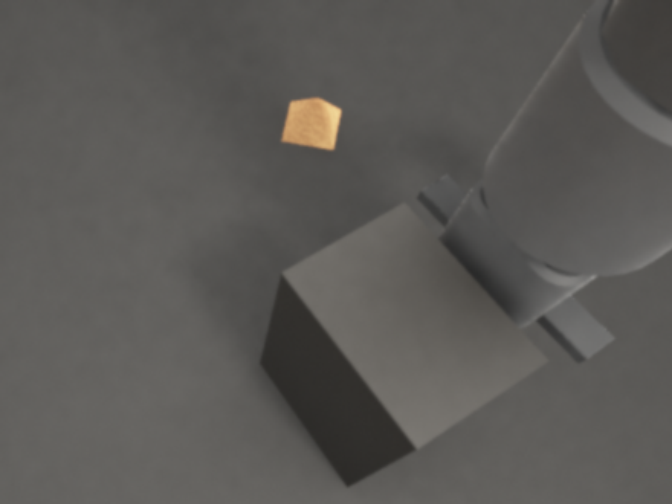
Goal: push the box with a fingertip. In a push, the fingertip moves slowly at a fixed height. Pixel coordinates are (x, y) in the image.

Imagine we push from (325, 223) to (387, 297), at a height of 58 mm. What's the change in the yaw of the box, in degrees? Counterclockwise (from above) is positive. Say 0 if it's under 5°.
-16
